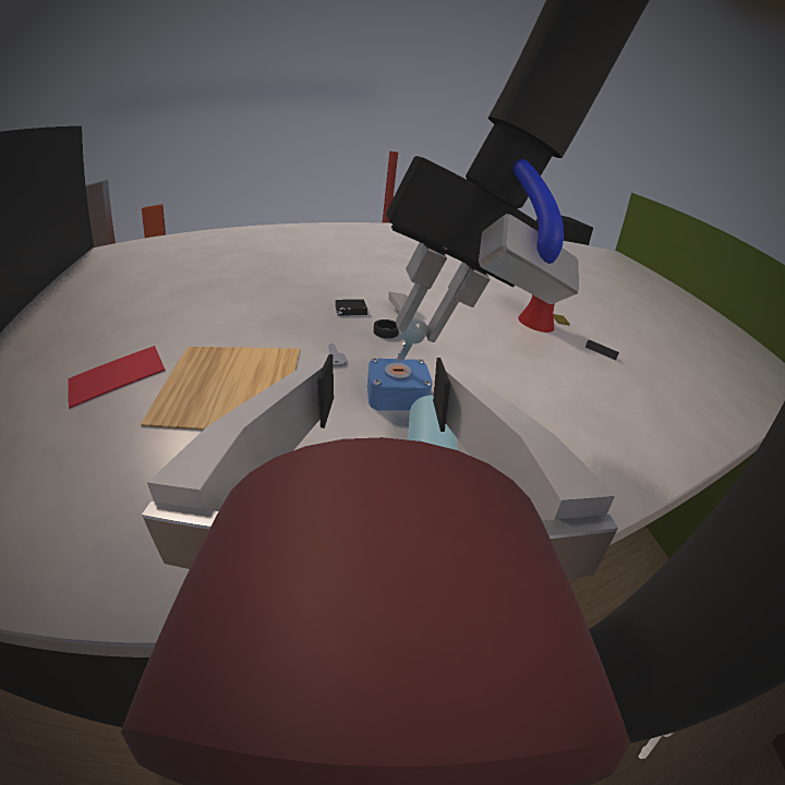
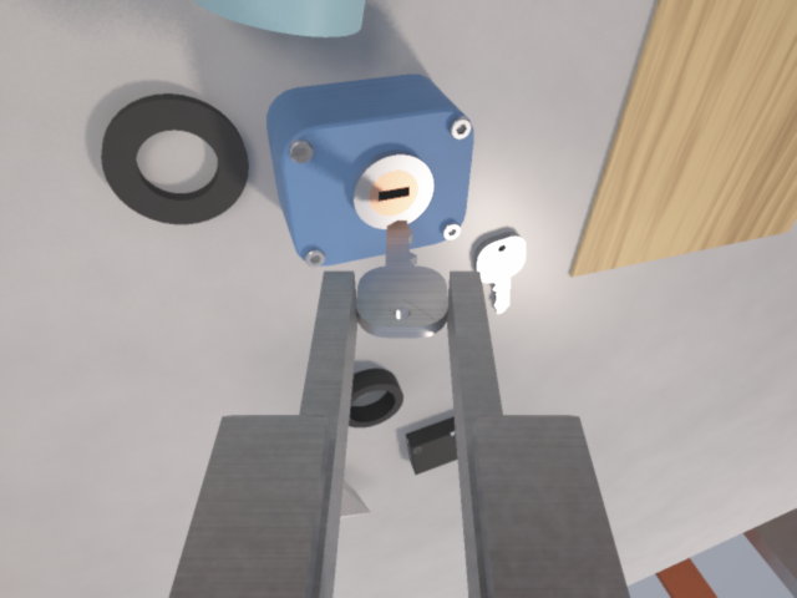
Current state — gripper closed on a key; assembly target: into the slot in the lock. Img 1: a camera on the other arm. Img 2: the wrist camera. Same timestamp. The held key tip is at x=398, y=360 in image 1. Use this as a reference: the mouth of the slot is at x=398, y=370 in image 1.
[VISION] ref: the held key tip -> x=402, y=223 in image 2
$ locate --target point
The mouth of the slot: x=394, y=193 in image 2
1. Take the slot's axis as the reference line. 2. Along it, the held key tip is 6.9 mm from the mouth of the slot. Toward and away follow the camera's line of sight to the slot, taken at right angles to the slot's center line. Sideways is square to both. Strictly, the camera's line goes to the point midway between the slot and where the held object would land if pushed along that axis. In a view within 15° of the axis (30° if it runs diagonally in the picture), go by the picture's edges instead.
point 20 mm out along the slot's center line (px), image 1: x=400, y=351
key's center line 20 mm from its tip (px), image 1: x=407, y=342
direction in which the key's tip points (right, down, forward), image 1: [-0.42, 0.74, 0.52]
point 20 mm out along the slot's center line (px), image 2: x=418, y=232
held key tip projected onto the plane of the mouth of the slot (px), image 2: x=395, y=210
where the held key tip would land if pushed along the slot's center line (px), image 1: x=397, y=366
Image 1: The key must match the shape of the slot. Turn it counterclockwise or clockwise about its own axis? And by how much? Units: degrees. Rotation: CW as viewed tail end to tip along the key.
1° clockwise
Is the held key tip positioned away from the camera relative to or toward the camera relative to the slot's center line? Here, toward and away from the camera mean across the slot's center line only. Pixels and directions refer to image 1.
away
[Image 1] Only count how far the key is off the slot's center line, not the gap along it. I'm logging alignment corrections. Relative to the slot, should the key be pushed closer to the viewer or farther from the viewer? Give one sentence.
It should be pushed closer to the viewer.
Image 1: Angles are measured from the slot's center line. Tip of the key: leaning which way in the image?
Left
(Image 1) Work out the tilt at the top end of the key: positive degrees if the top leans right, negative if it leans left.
+19°
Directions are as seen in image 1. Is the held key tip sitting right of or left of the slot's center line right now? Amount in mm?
1.4 mm left
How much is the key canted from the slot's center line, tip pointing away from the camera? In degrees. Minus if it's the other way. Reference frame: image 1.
-4
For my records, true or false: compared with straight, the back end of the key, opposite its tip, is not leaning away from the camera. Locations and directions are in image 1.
False
